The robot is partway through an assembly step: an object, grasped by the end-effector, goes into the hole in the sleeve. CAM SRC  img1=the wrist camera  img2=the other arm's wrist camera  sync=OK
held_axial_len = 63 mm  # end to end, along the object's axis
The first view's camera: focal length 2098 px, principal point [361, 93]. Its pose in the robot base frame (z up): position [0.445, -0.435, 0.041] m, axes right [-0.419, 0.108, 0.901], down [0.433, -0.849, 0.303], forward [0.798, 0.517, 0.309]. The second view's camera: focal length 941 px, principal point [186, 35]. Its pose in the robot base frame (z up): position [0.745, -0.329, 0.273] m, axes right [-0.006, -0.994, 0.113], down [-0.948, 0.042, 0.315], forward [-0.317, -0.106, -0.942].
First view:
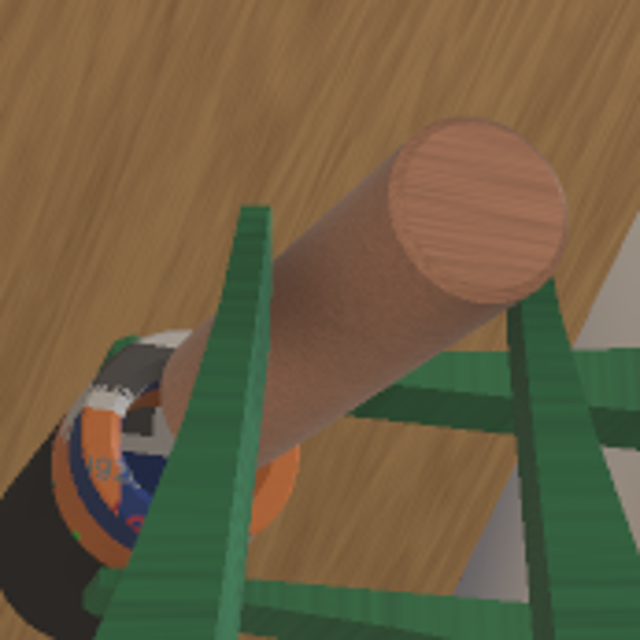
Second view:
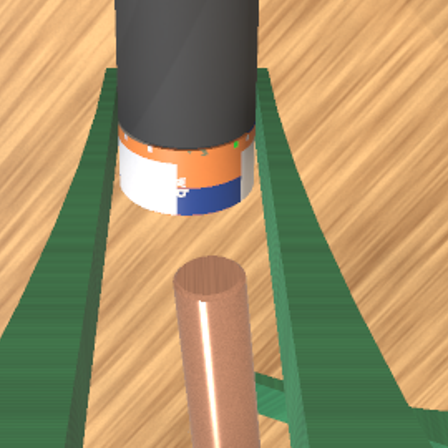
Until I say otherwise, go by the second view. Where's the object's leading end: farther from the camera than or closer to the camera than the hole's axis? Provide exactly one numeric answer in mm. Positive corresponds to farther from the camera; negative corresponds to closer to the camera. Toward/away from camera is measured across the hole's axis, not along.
+4
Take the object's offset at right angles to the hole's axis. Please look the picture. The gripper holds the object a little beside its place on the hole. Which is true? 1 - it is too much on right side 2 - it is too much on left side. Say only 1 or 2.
1
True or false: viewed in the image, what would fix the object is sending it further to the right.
False
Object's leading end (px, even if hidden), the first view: [229, 399]
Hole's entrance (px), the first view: [193, 437]
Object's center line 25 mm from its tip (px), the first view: [314, 334]
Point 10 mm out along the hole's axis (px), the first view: [220, 408]
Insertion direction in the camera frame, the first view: [-0.37, 0.45, 0.81]
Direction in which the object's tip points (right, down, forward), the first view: [-0.37, 0.36, 0.86]
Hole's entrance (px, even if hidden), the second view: [186, 180]
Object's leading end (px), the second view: [208, 274]
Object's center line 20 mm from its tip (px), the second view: [216, 352]
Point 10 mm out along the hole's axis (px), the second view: [186, 224]
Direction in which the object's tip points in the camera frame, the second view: [-0.09, -0.93, -0.37]
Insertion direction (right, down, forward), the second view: [0.00, -0.93, -0.37]
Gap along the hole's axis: 25 mm
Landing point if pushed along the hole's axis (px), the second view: [210, 171]
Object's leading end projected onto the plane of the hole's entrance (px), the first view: [159, 471]
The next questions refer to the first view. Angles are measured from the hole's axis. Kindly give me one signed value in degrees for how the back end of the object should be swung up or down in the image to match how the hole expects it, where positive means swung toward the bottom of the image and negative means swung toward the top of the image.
-5.4°
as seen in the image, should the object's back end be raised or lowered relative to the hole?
it should be raised.
